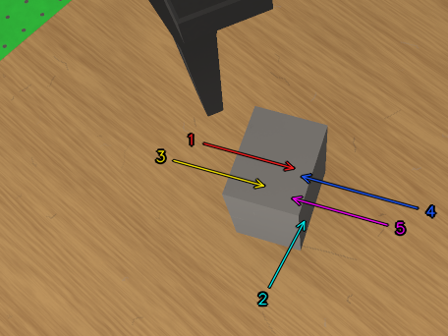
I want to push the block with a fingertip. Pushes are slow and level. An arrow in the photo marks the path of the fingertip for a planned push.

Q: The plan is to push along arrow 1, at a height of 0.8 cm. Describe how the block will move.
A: It slides, and turns clockwise by about 50° (seen from above).
